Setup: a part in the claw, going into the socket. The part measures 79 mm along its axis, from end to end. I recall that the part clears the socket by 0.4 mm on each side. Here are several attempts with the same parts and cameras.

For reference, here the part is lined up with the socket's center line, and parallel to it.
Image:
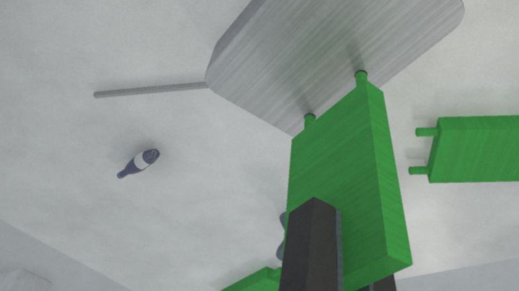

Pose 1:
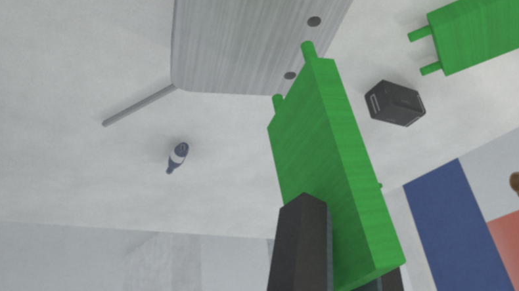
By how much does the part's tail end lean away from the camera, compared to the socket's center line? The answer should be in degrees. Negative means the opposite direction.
2
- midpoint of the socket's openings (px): [301, 50]
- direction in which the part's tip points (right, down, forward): [-0.26, -0.82, 0.52]
